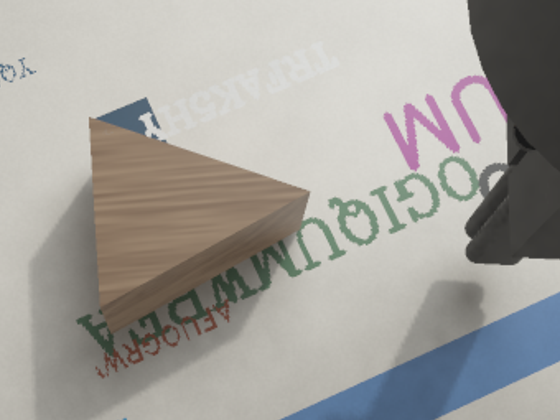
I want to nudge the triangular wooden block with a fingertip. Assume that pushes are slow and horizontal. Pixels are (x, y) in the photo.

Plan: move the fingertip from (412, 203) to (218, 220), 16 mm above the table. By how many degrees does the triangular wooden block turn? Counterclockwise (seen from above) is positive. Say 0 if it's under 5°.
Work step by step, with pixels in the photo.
In the photo, it goes mostly left.
The center of mass is at (168, 222).
The push's line passes through the center of mass.
Pushing left, through the center of mass, slides it with almost no turn.
Answer: 0
